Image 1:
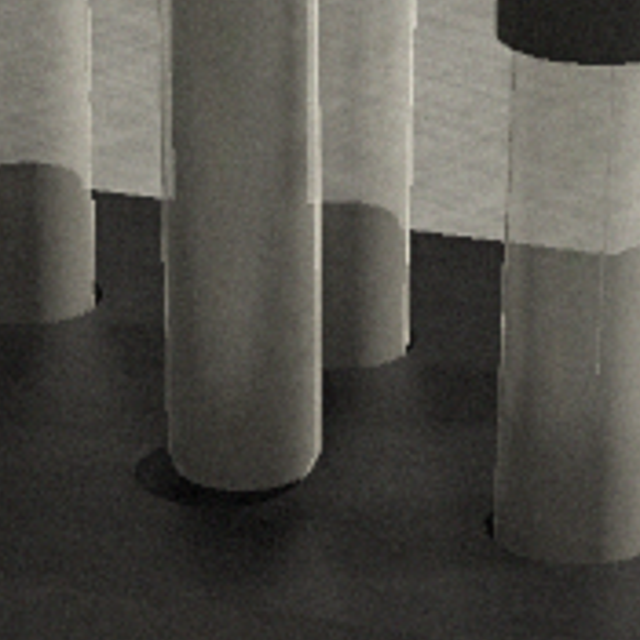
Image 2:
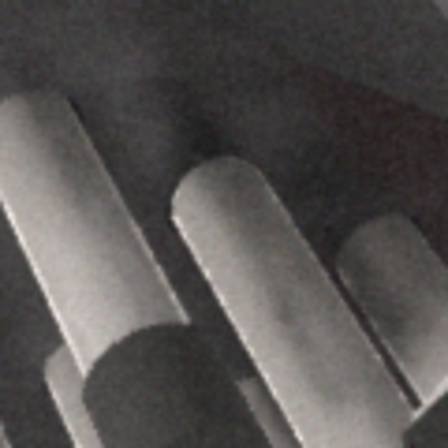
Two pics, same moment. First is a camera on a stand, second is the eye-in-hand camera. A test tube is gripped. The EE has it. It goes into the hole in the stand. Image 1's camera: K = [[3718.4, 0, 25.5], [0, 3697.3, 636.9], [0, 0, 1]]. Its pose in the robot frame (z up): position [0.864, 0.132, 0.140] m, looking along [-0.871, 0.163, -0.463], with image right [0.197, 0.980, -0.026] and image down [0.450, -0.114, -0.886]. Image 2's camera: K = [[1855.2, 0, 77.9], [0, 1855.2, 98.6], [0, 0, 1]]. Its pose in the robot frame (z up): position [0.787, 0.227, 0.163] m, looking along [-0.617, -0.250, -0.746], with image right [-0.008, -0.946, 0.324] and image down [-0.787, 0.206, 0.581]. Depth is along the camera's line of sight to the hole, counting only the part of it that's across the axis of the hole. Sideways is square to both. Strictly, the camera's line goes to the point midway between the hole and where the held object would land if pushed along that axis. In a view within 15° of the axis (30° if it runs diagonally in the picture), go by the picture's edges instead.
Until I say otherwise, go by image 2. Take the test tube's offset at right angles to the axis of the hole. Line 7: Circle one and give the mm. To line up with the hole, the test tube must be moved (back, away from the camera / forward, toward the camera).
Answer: Back, away from the camera, 2.6 mm
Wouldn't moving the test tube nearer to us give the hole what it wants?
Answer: No
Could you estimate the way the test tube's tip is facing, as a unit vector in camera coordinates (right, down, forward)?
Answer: [-0.33, -0.60, 0.73]
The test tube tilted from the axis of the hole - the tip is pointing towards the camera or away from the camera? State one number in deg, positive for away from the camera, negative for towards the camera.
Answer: -2
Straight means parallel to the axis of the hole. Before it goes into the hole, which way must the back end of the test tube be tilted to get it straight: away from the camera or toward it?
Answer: The back end must be tilted 2° toward the camera.
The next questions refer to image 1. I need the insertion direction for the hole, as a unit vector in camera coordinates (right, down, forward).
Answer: [0.03, 0.89, 0.46]
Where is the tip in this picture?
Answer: (244, 462)
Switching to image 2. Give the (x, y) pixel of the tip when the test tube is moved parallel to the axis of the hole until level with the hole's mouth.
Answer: (207, 180)
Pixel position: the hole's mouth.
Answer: (216, 199)
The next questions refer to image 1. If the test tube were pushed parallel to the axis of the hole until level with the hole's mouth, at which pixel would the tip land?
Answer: (244, 488)
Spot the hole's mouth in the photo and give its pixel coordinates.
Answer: (218, 471)
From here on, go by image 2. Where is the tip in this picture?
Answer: (214, 191)
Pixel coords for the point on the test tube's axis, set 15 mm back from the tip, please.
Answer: (287, 312)
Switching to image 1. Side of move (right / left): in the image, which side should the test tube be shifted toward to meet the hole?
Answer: Left
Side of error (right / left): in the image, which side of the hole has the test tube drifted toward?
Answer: Right
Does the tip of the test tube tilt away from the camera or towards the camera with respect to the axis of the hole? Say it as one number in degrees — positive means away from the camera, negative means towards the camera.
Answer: -1
